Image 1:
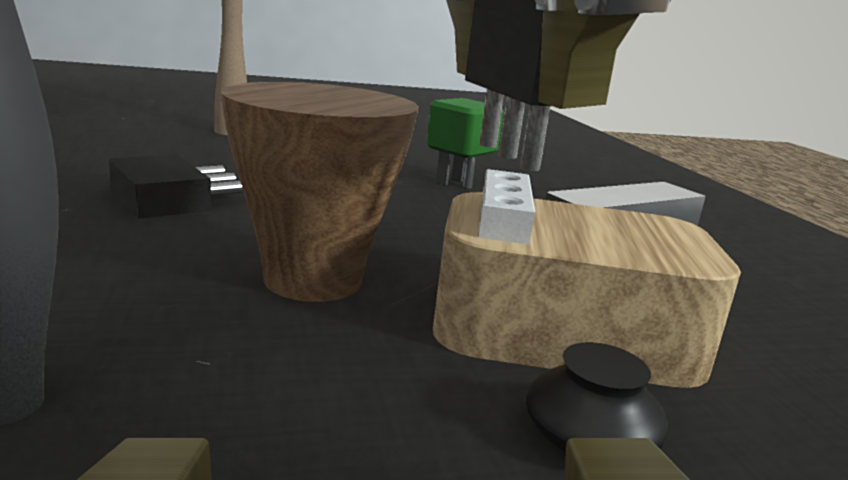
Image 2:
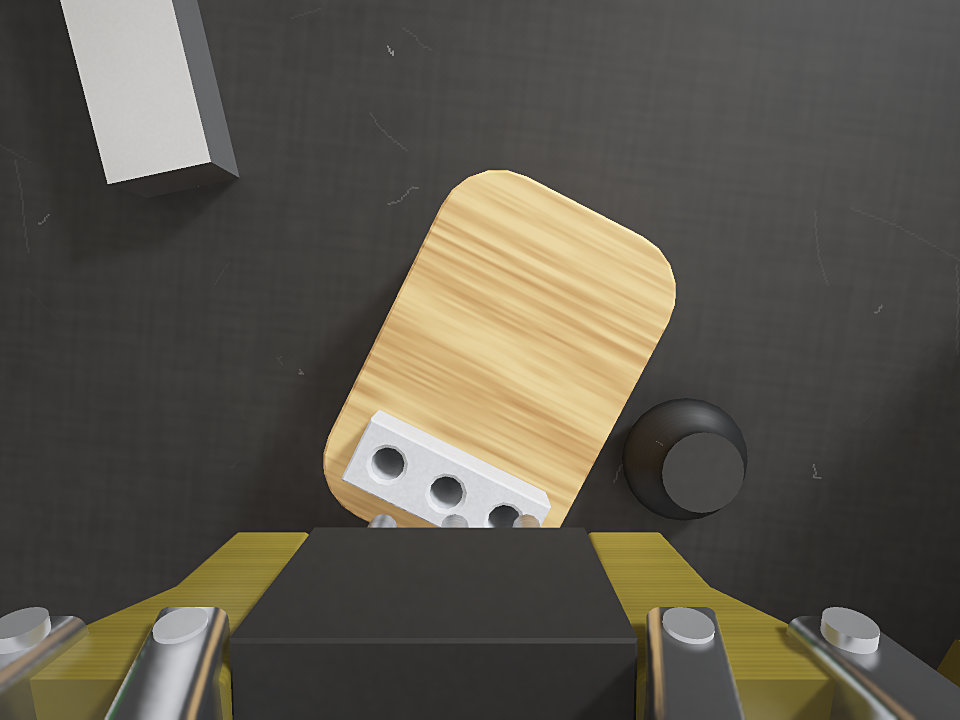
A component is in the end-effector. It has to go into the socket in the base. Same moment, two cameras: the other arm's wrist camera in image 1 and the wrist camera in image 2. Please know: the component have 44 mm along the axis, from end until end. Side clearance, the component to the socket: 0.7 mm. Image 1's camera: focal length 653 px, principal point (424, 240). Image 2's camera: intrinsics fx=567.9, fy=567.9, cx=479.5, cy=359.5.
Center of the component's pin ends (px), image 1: (507, 156)
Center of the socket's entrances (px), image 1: (508, 187)
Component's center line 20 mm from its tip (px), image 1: (519, 78)
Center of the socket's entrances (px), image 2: (445, 493)
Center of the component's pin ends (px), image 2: (454, 527)
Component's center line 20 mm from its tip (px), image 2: (448, 585)
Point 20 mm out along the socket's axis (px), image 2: (437, 536)
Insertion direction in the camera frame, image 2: [0.00, -0.08, 1.00]
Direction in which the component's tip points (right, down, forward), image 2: [0.00, -0.08, 1.00]
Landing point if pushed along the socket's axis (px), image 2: (457, 509)
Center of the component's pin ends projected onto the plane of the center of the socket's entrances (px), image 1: (502, 189)
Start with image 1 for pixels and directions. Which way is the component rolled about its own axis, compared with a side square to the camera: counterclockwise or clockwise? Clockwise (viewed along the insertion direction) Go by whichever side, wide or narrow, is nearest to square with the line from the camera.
Counterclockwise
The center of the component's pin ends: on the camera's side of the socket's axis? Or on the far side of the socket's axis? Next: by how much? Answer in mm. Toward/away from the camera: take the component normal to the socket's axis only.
3.2 mm to the camera's side
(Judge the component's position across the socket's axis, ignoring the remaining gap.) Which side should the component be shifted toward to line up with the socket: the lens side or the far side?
the far side
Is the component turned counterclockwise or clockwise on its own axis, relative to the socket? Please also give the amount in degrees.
27° counterclockwise
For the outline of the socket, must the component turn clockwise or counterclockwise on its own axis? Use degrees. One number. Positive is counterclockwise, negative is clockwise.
-27
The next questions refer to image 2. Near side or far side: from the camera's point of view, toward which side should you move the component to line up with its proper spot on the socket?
Near side
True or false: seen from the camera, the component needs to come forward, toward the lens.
True
